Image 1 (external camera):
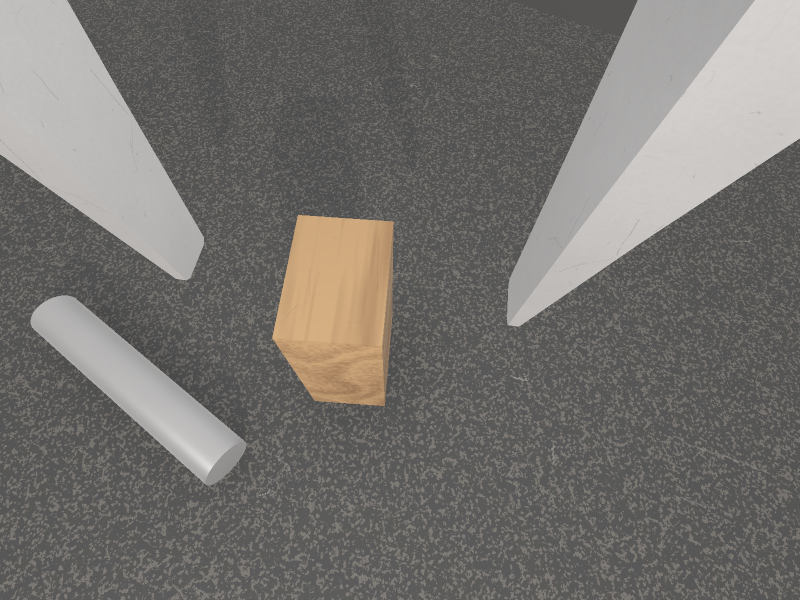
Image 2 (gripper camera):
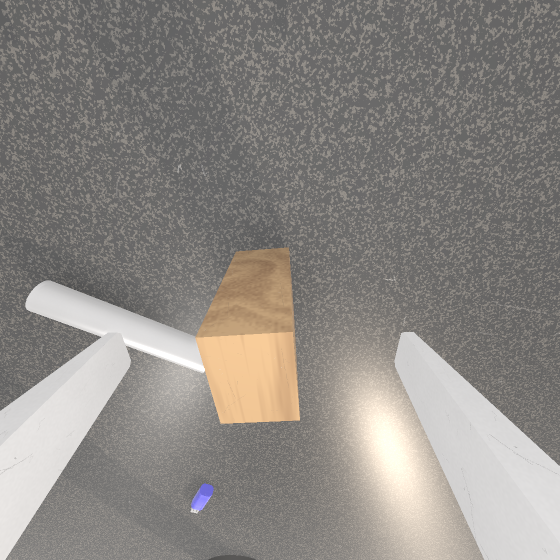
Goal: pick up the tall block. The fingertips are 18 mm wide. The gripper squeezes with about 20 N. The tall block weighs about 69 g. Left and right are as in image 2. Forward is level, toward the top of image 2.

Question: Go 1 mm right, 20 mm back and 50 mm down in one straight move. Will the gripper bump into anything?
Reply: No
